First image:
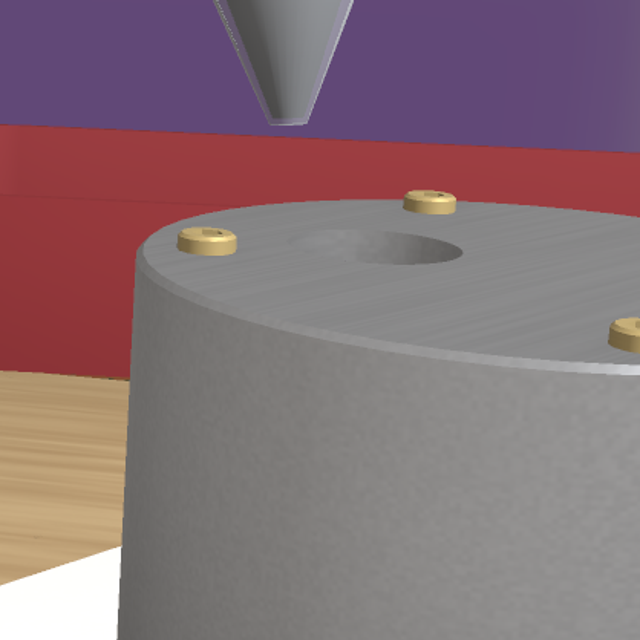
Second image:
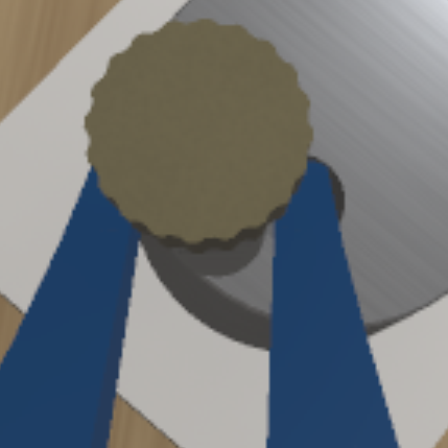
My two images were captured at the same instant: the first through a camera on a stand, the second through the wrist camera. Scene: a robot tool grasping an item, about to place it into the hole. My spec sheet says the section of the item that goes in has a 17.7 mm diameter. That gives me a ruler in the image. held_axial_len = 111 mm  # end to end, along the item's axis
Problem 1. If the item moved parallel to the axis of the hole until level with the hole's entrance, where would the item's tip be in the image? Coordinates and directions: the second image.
(214, 245)

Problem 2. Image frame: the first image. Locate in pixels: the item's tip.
(288, 124)

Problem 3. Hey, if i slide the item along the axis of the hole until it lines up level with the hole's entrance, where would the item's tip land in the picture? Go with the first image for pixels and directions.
(281, 214)

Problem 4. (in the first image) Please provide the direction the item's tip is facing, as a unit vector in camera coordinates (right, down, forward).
[0.05, 0.98, 0.18]

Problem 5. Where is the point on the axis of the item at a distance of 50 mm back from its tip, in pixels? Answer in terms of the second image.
(212, 204)

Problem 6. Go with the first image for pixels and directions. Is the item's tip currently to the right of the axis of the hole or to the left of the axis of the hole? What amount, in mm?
left, 11.0 mm

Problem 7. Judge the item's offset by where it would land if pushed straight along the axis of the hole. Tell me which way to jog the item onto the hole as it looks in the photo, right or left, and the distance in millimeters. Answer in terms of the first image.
Right, 11.0 millimeters

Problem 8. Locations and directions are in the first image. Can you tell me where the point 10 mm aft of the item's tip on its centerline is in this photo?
(285, 40)

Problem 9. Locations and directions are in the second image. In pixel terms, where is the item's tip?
(218, 235)

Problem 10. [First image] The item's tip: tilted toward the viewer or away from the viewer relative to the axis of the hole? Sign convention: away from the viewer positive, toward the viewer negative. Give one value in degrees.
-5

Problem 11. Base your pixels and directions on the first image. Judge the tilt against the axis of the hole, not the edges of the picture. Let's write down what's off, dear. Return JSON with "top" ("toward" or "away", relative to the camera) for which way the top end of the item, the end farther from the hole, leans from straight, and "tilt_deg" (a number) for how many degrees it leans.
{"top": "away", "tilt_deg": 5}

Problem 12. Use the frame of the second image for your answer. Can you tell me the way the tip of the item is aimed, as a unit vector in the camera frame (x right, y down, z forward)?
[-0.06, 0.17, 0.98]

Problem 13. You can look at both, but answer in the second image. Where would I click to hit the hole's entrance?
(298, 199)

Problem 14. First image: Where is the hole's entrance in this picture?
(374, 246)

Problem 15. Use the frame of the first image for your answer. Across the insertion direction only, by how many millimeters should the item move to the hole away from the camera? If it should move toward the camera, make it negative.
-16.6 mm

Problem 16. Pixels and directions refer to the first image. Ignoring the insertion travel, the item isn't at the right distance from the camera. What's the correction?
Bring it closer to the camera.

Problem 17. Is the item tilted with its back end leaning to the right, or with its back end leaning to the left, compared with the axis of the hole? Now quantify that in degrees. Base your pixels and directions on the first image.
left, 6°

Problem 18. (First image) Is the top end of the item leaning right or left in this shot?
Left.

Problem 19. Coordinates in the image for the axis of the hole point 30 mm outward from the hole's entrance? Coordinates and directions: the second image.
(321, 163)
